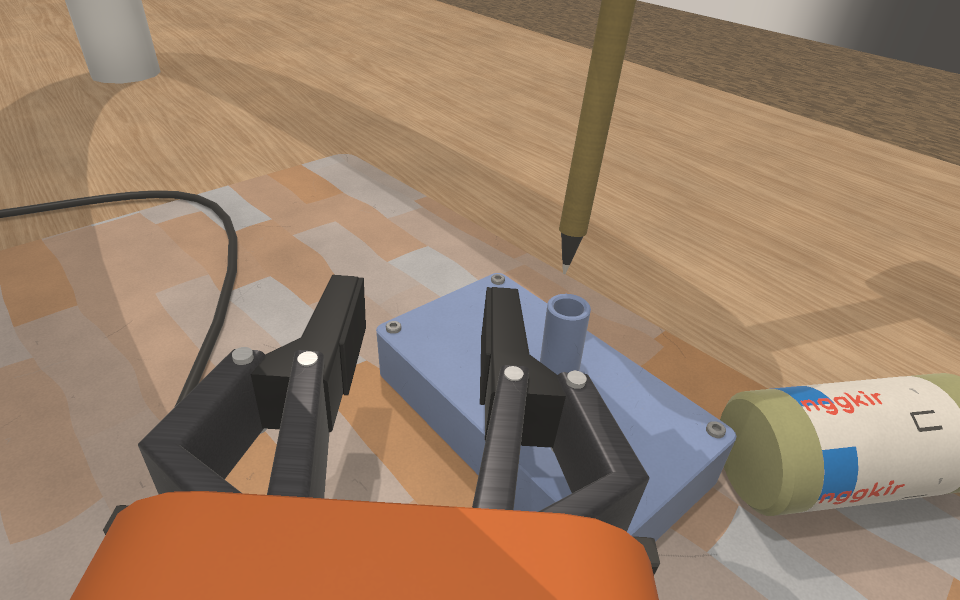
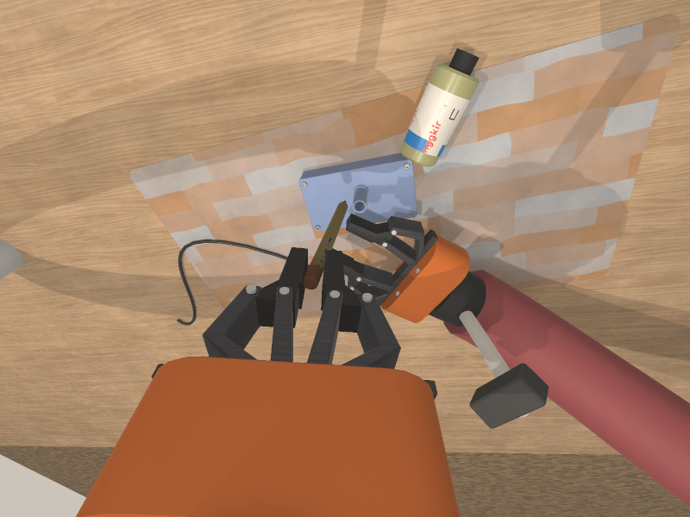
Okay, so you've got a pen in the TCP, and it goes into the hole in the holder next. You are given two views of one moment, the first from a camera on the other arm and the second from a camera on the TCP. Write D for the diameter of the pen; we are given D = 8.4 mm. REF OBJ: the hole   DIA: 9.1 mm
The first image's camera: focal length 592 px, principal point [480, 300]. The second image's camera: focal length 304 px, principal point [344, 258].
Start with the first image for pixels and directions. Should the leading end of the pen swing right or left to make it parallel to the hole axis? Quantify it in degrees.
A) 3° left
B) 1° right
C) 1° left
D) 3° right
D
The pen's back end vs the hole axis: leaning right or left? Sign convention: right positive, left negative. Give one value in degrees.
3
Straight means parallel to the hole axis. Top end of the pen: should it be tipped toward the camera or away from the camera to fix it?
toward
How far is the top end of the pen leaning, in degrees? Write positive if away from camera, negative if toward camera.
+7°
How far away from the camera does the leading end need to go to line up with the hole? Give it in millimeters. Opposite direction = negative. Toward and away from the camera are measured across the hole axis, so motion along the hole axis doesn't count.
-13.8
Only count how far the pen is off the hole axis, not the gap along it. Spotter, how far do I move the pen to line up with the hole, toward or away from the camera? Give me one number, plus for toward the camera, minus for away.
+13.8 mm
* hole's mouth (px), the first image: [569, 305]
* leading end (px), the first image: [564, 273]
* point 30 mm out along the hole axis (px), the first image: [583, 215]
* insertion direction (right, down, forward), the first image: [-0.04, 0.80, 0.60]
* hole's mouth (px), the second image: [359, 206]
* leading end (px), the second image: [345, 200]
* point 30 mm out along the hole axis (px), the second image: [358, 224]
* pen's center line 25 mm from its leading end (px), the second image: [340, 211]
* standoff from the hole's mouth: 1.9 mm
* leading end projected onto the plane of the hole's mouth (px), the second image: [345, 199]
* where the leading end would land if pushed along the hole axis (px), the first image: [563, 278]
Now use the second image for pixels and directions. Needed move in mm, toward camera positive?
-5.2 mm
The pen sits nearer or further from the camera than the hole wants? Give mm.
Nearer, 5.2 mm.
